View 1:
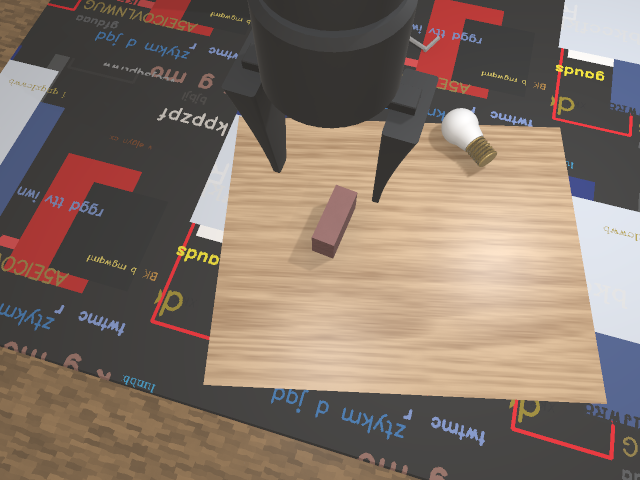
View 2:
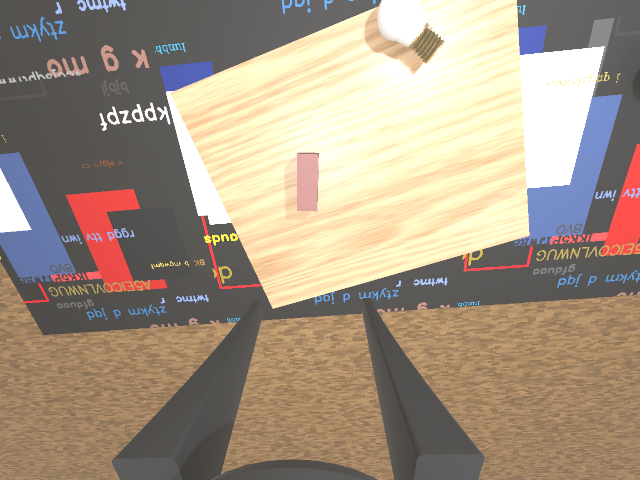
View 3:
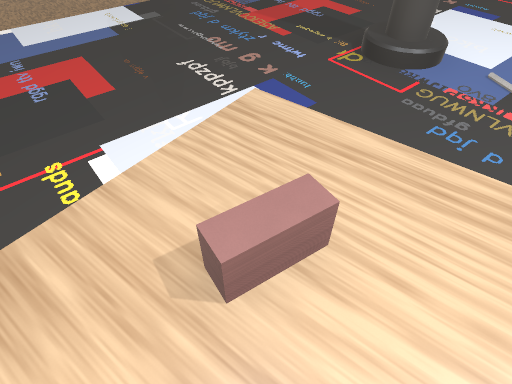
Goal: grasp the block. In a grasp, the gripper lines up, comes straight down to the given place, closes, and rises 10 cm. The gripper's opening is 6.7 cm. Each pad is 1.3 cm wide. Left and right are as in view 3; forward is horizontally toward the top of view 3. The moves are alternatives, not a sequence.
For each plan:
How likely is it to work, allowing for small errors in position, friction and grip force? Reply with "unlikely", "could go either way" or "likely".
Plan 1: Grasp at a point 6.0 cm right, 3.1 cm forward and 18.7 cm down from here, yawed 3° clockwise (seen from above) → likely
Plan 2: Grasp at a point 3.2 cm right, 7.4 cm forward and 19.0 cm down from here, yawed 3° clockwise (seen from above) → unlikely
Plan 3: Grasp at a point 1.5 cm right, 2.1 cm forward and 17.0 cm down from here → could go either way
